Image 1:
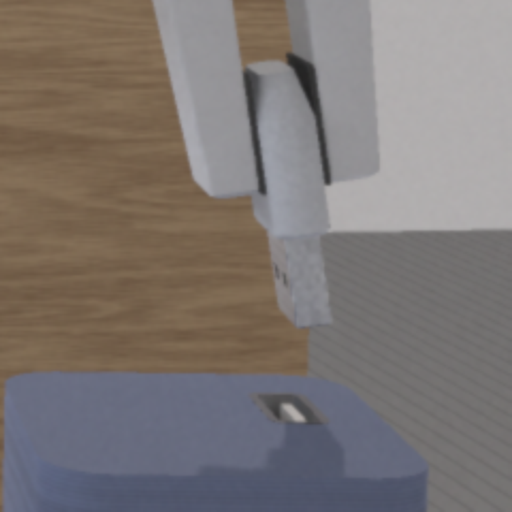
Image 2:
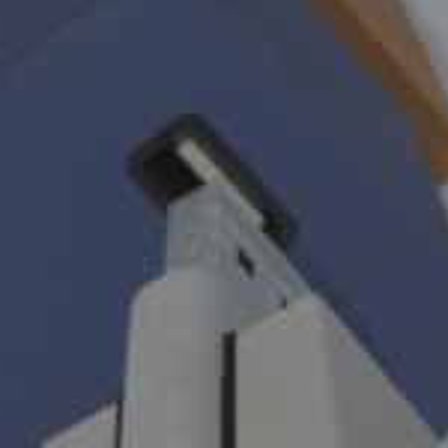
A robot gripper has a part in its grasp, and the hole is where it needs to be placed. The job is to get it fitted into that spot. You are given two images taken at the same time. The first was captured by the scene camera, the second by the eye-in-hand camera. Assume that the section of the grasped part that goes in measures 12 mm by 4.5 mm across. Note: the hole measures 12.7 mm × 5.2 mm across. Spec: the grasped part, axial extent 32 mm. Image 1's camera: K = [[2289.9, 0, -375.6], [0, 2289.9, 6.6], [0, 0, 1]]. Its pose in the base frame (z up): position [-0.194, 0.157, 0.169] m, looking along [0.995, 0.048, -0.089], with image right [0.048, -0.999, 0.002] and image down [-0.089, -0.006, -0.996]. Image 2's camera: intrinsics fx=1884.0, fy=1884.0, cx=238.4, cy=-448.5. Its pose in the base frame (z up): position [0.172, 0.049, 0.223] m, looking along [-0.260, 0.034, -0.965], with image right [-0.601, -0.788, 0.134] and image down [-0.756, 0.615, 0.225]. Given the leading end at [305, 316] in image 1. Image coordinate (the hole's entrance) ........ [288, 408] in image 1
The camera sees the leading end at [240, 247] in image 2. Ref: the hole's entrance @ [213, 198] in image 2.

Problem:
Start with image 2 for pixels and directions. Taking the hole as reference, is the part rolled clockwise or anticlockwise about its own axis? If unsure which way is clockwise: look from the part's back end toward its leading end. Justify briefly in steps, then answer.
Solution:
Across its leading end, its midline runs from [214, 262] to [265, 232]
Matched to the hole, that would run from [215, 263] to [265, 232]
So it's rolled about 2° clockwise
Final answer: Clockwise

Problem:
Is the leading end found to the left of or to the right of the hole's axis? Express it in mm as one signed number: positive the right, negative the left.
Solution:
1.1

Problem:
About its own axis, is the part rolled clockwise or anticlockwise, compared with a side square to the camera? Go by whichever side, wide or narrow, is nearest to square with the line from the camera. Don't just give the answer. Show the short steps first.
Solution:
Across its leading end, its midline runs from [214, 262] to [265, 232]
Square to the camera, that would run from [208, 247] to [271, 247]
So it's rolled about 35° anticlockwise
Final answer: Anticlockwise

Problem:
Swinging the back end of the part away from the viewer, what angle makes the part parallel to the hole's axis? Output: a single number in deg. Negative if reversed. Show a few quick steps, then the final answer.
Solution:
If it were straight, the part would be seen about 34° from end-on
It's seen about 39° from end-on
Its back end leans 39 - 34 = 5° away from the viewer, so its leading end points toward the viewer
Final answer: -5

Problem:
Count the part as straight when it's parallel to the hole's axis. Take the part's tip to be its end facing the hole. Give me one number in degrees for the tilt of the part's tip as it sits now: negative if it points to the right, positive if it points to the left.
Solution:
-9°

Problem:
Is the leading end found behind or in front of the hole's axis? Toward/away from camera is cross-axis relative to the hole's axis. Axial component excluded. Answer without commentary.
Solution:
In front

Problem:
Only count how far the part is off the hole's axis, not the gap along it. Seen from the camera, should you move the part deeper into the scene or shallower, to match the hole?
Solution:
Deeper
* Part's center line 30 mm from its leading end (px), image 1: [271, 86]
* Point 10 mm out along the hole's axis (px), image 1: [290, 331]
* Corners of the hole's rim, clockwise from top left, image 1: [256, 394], [296, 395], [321, 421], [279, 421]
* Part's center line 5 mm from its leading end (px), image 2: [240, 295]
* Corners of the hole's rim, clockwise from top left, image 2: [137, 164], [190, 123], [288, 232], [236, 272]
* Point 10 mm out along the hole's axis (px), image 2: [230, 274]
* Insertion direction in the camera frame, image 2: [-0.13, -0.22, 0.97]
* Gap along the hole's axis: 11.5 mm
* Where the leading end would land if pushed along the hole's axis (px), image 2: [220, 162]
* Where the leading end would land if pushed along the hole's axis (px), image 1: [302, 403]
